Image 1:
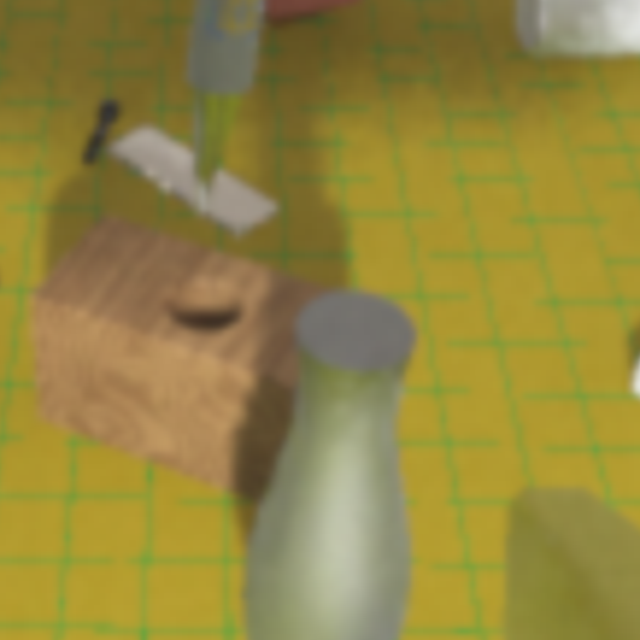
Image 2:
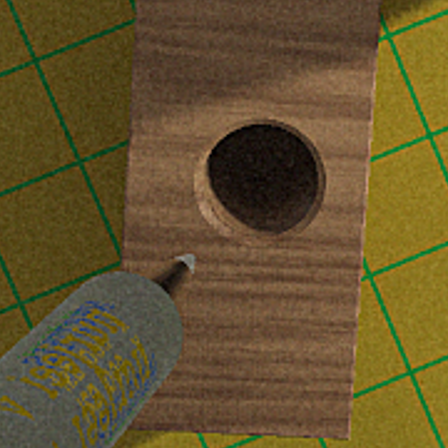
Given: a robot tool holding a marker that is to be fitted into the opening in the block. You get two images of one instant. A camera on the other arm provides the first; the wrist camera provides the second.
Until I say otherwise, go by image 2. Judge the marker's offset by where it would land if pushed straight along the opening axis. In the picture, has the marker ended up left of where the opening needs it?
Yes
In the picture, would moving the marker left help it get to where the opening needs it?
No
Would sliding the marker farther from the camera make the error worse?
Yes
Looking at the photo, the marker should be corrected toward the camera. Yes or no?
Yes
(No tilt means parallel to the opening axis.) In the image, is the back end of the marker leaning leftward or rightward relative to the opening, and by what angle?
Leftward, 8°
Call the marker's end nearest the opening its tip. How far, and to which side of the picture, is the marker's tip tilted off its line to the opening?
8° to the right
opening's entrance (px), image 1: (205, 304)
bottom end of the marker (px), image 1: (200, 212)
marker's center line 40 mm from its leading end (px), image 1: (225, 31)
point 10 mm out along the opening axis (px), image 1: (207, 267)
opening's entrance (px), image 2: (260, 182)
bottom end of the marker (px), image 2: (190, 259)
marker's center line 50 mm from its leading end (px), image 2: (60, 399)
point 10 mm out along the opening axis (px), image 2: (255, 203)
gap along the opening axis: 17.2 mm
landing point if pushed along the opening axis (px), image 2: (203, 218)
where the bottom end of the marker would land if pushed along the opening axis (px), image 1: (198, 277)
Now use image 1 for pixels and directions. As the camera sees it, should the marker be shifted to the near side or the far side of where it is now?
the near side
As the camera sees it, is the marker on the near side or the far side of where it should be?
the far side
